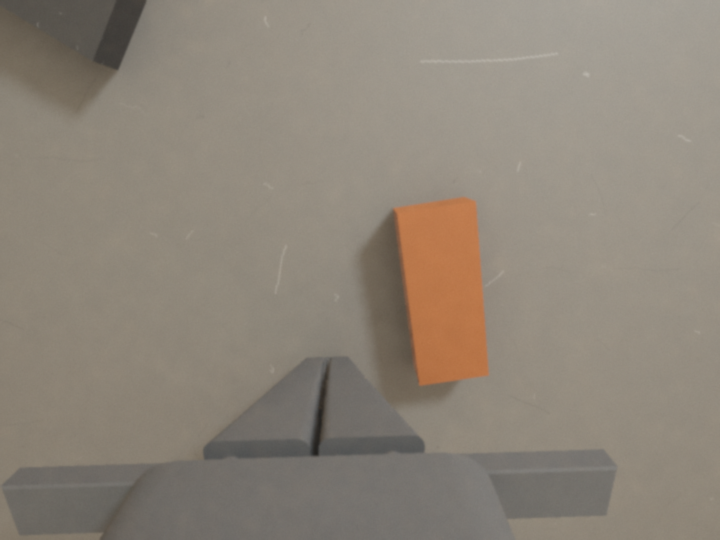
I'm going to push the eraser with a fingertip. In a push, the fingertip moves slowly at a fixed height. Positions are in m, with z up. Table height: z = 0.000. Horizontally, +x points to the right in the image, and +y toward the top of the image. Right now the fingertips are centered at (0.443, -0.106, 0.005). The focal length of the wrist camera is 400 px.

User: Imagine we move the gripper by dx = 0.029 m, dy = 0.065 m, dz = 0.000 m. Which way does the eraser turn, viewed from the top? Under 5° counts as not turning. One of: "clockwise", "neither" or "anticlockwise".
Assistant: clockwise

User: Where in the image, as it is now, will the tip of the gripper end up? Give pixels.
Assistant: (418, 174)

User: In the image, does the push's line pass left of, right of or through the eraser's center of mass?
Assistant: Left of it

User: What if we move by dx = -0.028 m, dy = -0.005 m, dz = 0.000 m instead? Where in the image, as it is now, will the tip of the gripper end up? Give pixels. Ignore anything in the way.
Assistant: (247, 382)

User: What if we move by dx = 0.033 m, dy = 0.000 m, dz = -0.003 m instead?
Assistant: (420, 362)
